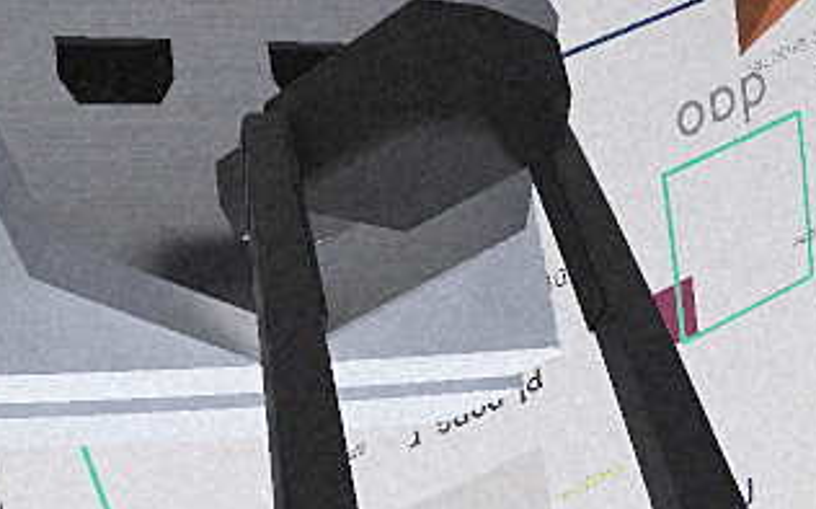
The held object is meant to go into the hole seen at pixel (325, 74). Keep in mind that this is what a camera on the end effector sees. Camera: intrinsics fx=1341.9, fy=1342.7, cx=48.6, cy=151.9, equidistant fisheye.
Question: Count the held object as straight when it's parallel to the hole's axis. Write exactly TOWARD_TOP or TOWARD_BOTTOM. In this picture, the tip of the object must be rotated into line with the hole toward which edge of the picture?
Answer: TOWARD_TOP
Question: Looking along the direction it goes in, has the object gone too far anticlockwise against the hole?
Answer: No
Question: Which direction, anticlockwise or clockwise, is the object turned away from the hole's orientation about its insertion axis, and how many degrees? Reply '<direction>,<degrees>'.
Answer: clockwise,3
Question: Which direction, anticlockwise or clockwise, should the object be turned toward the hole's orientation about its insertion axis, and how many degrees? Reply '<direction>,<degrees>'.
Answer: anticlockwise,3
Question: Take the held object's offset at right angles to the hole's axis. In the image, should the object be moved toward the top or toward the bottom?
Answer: Top
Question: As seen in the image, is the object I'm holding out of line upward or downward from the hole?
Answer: downward
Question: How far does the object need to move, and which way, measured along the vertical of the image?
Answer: 29 mm toward the top
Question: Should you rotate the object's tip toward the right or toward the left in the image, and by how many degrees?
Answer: Toward the right, 19°
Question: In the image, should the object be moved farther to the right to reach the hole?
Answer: Yes
